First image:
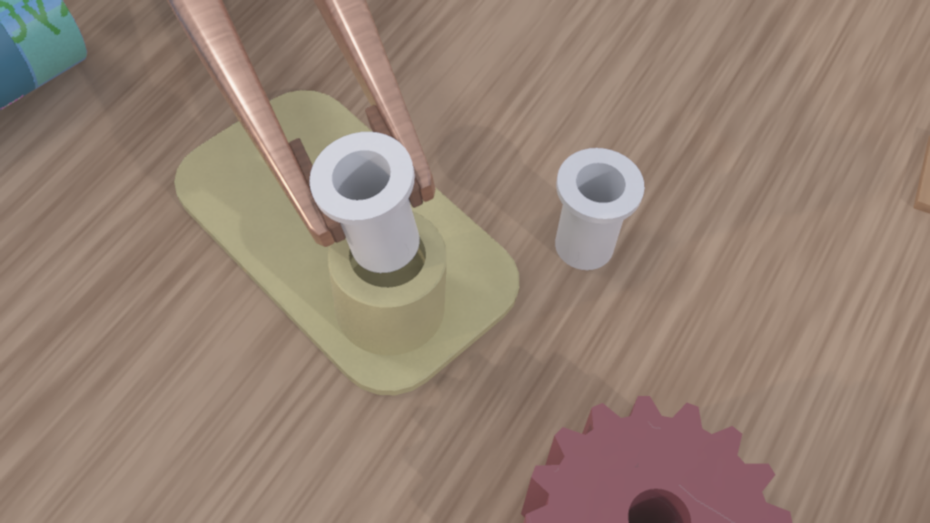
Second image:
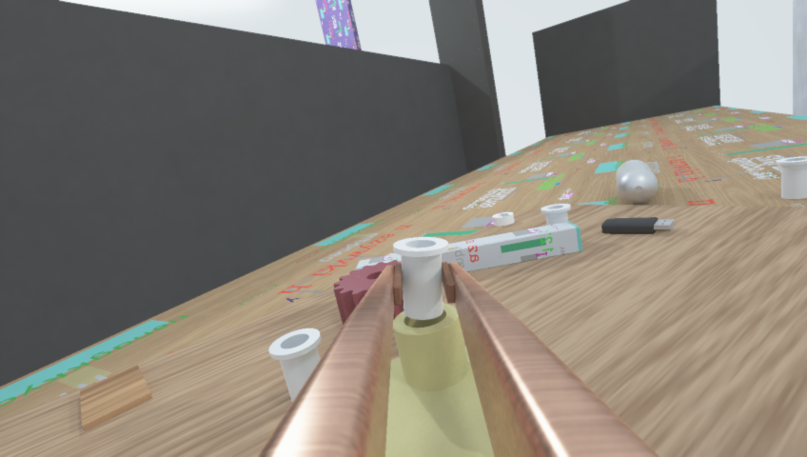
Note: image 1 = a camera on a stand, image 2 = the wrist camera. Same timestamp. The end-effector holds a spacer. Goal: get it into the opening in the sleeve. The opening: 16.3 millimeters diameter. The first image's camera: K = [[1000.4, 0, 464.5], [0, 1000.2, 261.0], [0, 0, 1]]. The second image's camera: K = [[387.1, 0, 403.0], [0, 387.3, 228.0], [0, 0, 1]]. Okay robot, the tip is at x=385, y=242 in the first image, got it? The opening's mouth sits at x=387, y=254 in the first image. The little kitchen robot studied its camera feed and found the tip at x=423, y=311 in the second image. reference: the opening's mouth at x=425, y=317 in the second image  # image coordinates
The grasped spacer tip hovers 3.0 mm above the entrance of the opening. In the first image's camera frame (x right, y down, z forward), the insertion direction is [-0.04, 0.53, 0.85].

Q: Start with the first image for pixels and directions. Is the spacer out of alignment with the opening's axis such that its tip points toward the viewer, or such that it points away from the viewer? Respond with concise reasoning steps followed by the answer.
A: If it were straight, the spacer would be seen about 33° from end-on
It's seen about 31° from end-on
Its tail end leans 33 - 31 = 2° toward the viewer, so its tip points away from the viewer
=> Away

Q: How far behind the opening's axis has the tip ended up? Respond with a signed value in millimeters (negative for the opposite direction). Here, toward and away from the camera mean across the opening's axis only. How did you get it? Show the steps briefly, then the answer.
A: The first image: tip at x=385, y=242, opening at x=387, y=254
The second image: tip at x=423, y=311, opening at x=425, y=317
Let g be the gap along the axis, d the offset away from the first image's camera, and s the offset to the right in the first image
s ≈ -0.4 mm
In the first image it looks 2.6 mm out along the axis: 0.53 g + 0.85 d = 2.6
In the second image it looks 2.2 mm out along the axis: 0.91 g - 0.39 d + 0.16 s = 2.2
Solving: g = 3.0 mm, d = 1.2 mm
=> 1.2

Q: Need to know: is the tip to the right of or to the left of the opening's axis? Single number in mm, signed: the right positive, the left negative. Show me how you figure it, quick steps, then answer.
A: Tip at x=385, y=242, opening at x=387, y=254
Gap along the axis ≈ 3.0 mm
Pushed straight in, it lands at x=385, y=249
Its miss has a component of 1.7 px to the left
Scale that way ≈ 4.73 px/mm
Offset = 1.7 / 4.73 = 0.4 mm
=> -0.4
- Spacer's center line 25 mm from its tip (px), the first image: x=362, y=177
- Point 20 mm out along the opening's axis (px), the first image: x=384, y=199
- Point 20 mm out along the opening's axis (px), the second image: x=414, y=267
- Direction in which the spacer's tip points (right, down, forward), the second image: [0.05, 0.98, 0.21]
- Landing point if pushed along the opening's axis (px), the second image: x=425, y=318

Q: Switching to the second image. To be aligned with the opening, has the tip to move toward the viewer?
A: No

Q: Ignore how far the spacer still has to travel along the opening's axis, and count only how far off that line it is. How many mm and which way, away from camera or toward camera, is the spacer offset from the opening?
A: 1.3 mm toward the camera.

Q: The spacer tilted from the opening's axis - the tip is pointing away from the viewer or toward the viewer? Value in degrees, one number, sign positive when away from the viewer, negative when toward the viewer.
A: 1

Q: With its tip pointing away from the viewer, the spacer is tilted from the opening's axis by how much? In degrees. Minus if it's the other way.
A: 1

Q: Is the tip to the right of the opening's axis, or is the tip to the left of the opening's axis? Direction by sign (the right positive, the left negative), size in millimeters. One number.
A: -0.1
